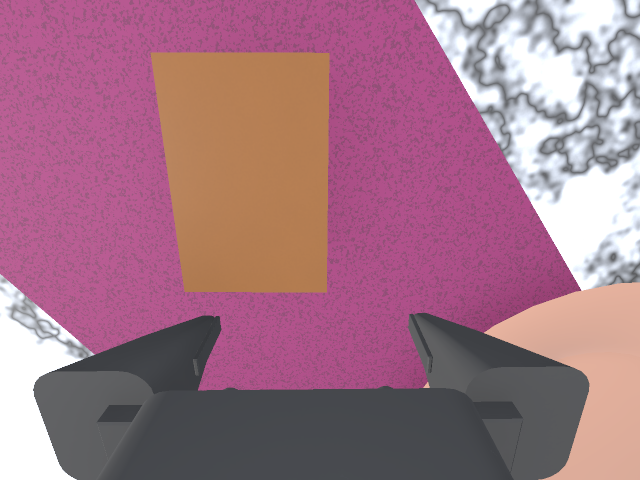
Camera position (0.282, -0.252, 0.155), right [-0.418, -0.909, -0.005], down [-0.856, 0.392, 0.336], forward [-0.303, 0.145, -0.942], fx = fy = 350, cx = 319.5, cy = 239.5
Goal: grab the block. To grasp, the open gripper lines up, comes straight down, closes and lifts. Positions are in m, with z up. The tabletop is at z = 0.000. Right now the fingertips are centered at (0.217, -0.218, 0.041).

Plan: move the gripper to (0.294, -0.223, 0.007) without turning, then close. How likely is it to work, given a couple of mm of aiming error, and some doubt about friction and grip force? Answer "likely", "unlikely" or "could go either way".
likely

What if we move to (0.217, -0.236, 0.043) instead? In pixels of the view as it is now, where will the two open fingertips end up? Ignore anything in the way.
(260, 309) and (454, 307)
